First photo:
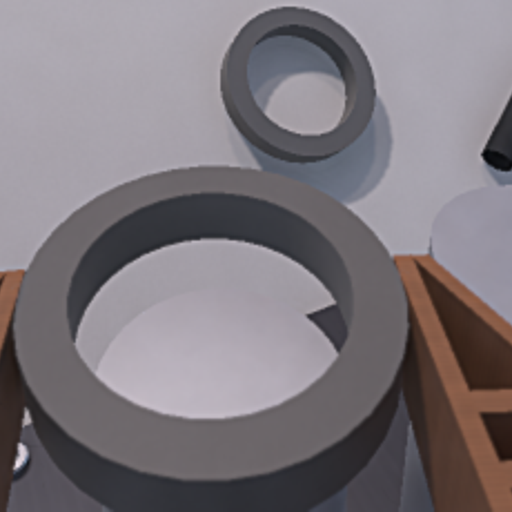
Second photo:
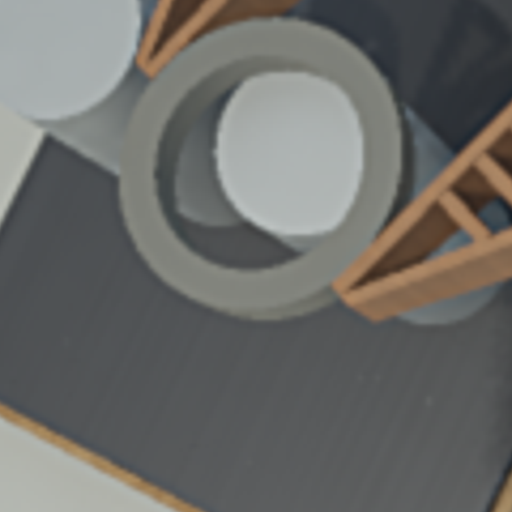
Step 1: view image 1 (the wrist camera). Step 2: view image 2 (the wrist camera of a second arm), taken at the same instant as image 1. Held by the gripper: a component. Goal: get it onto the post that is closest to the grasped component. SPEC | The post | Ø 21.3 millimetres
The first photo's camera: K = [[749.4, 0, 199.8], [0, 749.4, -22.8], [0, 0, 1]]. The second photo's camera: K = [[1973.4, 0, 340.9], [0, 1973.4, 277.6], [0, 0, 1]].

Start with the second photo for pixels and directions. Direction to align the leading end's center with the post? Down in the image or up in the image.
Up

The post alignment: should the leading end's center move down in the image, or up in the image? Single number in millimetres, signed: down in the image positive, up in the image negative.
-3.7
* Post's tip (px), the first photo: [220, 389]
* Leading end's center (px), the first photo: [211, 337]
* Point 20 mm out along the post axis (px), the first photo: [213, 192]
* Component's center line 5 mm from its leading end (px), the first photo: [210, 294]
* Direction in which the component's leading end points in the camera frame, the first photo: [0.03, 0.92, 0.40]
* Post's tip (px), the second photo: [305, 141]
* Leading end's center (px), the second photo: [275, 175]
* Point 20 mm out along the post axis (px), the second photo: [241, 89]
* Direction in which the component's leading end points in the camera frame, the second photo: [0.31, 0.20, 0.93]
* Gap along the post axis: 0.2 mm
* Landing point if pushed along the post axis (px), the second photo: [276, 176]
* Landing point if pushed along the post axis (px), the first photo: [211, 338]

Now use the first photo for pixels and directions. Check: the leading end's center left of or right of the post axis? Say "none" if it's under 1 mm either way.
none

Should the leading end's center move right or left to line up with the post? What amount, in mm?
Right, 0.6 mm
